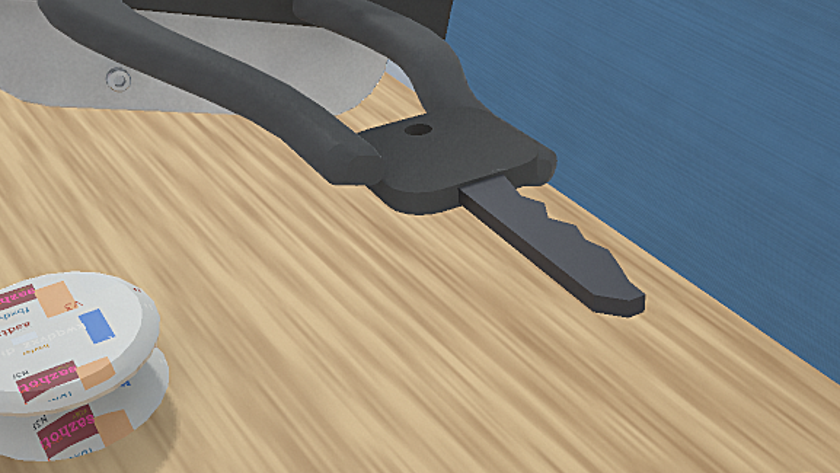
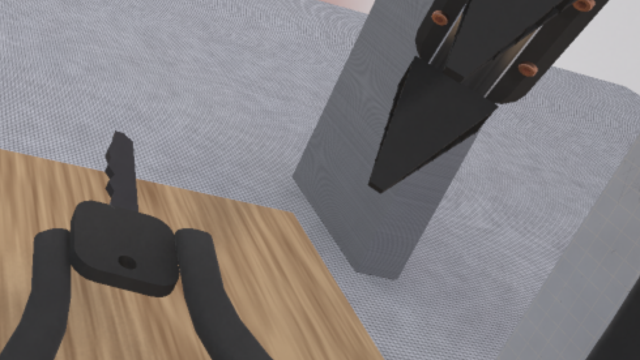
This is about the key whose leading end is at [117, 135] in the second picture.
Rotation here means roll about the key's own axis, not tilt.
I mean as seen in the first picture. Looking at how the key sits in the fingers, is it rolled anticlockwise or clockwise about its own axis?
Anticlockwise

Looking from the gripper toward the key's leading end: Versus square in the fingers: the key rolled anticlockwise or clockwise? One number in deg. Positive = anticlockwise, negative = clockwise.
-17.2

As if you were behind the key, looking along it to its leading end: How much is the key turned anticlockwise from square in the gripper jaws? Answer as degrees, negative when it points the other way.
-17.2
